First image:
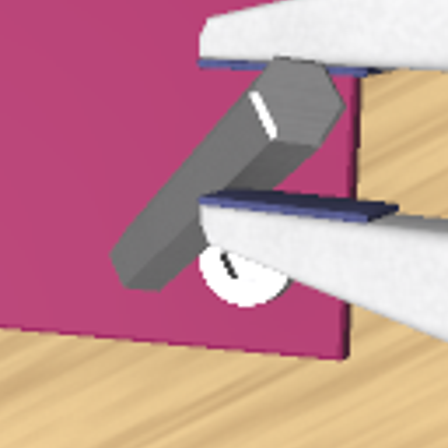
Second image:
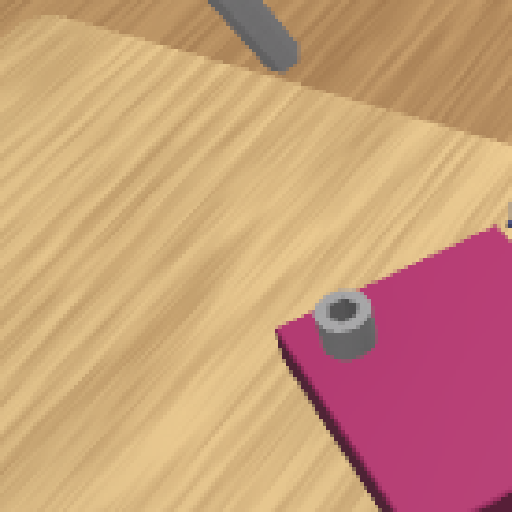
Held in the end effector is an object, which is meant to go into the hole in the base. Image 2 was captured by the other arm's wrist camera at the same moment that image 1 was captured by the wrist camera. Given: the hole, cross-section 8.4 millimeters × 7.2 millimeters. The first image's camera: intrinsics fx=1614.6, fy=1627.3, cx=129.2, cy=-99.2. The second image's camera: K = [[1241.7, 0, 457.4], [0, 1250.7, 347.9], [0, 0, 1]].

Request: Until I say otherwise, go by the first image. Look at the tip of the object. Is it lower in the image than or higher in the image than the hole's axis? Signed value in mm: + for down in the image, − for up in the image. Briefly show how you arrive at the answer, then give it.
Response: Tip at (142, 259), hole at (245, 257)
Gap along the axis ≈ 73.5 mm
Pushed straight in, it lands at (243, 261)
Its miss has a component of 3.7 px down in the image
Scale that way ≈ 6.68 px/mm
Offset = 3.7 / 6.68 = 0.6 mm
So: 0.6
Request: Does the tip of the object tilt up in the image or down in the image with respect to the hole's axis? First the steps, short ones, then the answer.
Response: Tip at (142, 259)
50 mm back along its center line: (261, 137)
If it were straight, that would be at (13, 257)
The difference has a component of 120.3 px up in the image
At about 12.41 px/mm, that's 120.3 / 12.41 = 9.7 mm
Its rear end leans asin(9.7 / 50) = 11° that way, so its tip points down in the image
So: Down
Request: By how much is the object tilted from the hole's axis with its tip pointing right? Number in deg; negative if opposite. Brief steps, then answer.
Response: Tip at (142, 259)
50 mm back along its center line: (261, 137)
If it were straight, that would be at (13, 257)
The difference has a component of 235.4 px right
At about 11.85 px/mm, that's 235.4 / 11.85 = 19.9 mm
Its rear end leans asin(19.9 / 50) = 23° that way, so its tip points left
So: -23
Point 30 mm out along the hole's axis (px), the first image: (212, 256)
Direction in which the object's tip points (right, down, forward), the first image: [-0.19, 0.40, 0.90]
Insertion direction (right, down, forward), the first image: [0.22, 0.21, 0.95]
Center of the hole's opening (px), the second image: (342, 310)
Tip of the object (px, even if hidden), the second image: (283, 57)
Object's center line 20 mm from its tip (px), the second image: (237, 3)
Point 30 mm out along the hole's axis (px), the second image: (321, 219)
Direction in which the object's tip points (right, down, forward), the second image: [0.30, 0.29, 0.91]
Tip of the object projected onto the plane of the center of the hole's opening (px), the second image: (342, 308)
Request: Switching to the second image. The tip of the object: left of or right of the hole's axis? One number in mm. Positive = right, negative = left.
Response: 0.2
